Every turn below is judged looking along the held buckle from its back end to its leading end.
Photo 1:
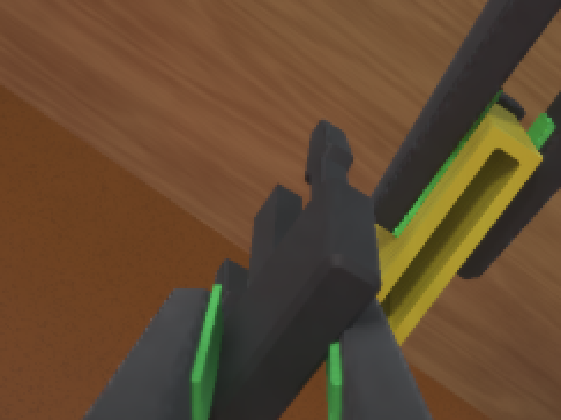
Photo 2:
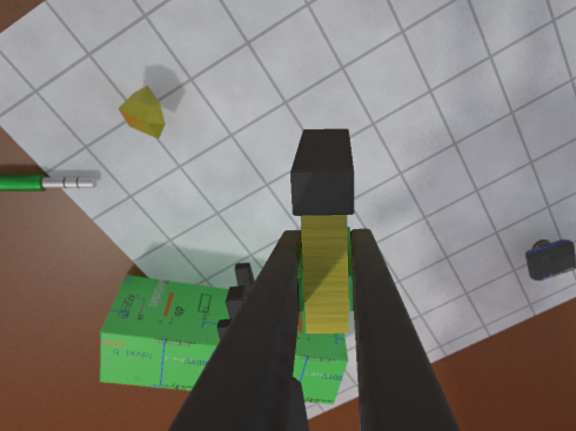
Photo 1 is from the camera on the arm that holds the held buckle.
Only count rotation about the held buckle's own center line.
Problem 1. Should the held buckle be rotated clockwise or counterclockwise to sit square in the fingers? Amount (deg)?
Counterclockwise, 32°
